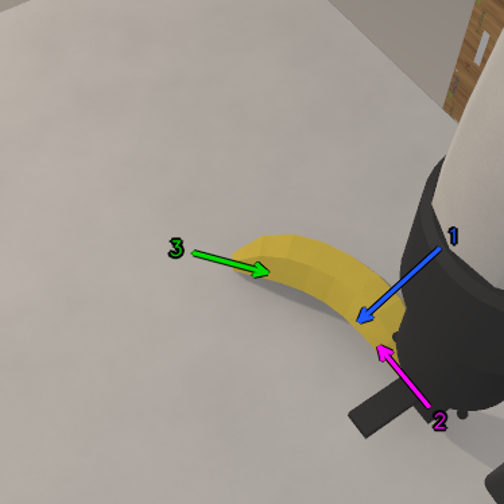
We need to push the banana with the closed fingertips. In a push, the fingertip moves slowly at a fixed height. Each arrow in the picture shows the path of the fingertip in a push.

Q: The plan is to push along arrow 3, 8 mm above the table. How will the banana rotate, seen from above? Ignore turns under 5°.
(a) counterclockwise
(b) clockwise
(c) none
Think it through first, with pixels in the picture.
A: The push goes from (194, 253) to (266, 272).
In the picture, it goes mostly right.
The center of mass is at (336, 287). Projected to the push's height, it's at (335, 292).
The push's line passes through the center of mass.
Pushing right, through the center of mass, slides it with almost no turn.
Answer: c
